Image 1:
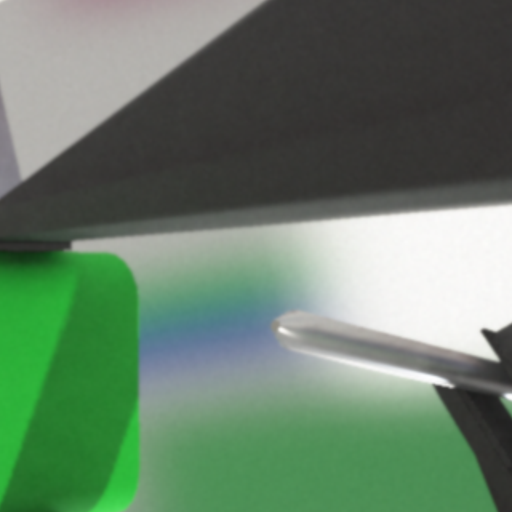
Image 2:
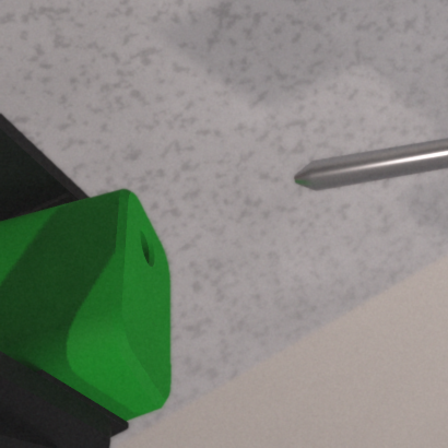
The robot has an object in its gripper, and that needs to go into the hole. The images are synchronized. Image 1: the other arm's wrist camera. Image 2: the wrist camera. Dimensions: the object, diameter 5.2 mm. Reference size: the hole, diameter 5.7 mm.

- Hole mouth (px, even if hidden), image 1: (87, 312)
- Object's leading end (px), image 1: (275, 325)
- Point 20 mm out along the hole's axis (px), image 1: (206, 310)
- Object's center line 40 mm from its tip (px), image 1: (469, 372)
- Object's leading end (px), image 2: (295, 179)
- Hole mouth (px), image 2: (147, 246)
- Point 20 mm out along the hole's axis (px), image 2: (274, 208)
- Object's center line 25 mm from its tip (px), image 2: (444, 153)
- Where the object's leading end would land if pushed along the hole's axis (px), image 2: (131, 225)
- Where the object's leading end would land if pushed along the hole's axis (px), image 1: (127, 331)

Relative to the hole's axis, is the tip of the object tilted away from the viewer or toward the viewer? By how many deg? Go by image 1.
Away, 1 degree

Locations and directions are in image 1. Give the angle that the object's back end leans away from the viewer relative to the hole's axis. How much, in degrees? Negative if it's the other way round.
-1

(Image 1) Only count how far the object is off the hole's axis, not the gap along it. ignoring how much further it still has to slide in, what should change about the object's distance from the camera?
make it farther

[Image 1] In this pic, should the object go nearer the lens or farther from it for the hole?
Farther

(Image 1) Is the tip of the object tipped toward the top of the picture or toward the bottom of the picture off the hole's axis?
Up

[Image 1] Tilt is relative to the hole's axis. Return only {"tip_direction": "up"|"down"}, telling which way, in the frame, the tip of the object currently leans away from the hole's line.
{"tip_direction": "up"}

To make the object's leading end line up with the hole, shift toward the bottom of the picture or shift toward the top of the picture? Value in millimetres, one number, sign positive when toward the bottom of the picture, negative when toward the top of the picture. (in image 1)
-2.3

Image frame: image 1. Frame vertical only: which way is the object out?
Toward the bottom

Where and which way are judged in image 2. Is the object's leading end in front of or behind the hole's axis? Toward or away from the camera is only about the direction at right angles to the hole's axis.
In front

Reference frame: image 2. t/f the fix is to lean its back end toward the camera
false

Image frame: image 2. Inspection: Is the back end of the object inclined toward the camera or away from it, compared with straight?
The back end is inclined 9° toward the camera.
